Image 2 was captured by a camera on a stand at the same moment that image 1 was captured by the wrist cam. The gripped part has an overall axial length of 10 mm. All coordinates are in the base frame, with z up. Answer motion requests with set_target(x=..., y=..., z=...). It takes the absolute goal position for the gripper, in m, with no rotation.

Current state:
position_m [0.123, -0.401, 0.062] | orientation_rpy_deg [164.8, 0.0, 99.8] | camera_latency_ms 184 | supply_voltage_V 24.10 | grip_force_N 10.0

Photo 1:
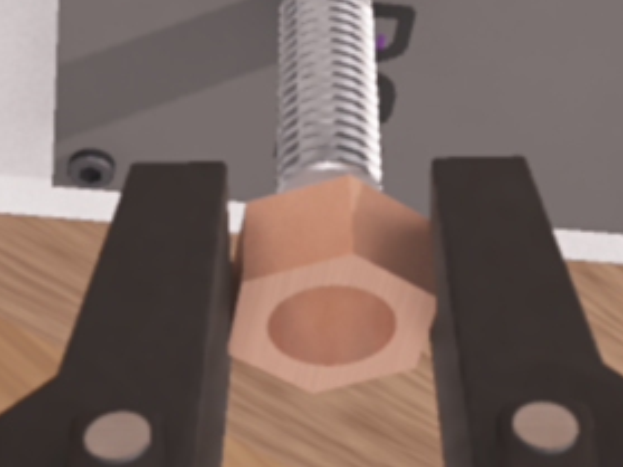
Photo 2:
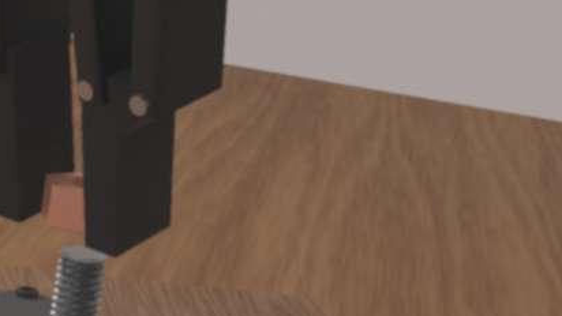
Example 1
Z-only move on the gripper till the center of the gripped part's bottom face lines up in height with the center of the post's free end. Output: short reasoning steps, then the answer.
Now at [0.123, -0.401, 0.062]
Move by [0.000, 0.000, -0.008]
x: 0.123 + 0.000 = 0.123
y: -0.401 + 0.000 = -0.401
z: 0.062 - 0.008 = 0.054
Answer: set_target(x=0.123, y=-0.401, z=0.054)
